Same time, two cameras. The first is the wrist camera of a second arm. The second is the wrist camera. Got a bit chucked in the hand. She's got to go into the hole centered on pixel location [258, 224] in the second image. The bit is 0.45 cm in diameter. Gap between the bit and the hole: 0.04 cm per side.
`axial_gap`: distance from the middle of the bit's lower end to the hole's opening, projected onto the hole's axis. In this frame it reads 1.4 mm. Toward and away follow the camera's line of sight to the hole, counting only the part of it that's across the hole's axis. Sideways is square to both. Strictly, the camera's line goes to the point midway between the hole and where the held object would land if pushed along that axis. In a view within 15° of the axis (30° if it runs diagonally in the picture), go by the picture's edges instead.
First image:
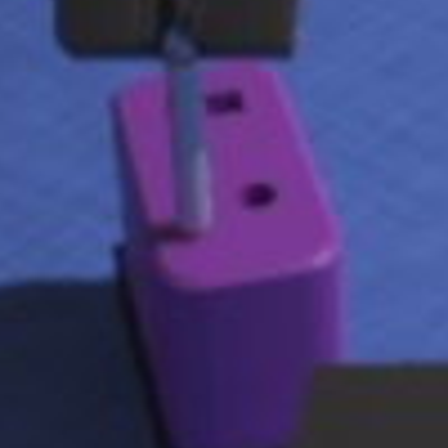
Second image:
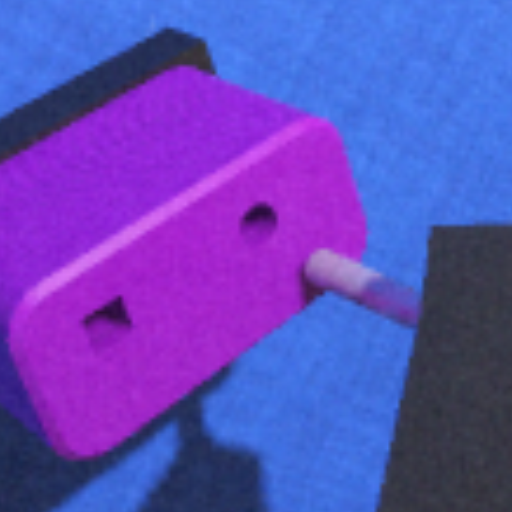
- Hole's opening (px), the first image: (256, 195)
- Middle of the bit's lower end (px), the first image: (193, 223)
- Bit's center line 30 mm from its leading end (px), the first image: (178, 31)
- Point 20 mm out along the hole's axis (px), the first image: (249, 68)
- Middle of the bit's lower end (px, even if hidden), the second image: (317, 265)
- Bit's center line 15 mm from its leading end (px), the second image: (397, 302)
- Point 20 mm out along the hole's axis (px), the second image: (361, 276)
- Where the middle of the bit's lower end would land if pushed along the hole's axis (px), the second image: (311, 262)
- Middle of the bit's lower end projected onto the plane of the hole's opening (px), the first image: (194, 231)
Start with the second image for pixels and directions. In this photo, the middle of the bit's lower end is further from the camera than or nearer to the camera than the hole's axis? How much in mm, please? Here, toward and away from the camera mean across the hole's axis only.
Further, 10.4 mm
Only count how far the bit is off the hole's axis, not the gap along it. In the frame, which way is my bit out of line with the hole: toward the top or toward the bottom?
bottom
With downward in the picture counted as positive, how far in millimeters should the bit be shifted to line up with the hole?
-1.1 mm
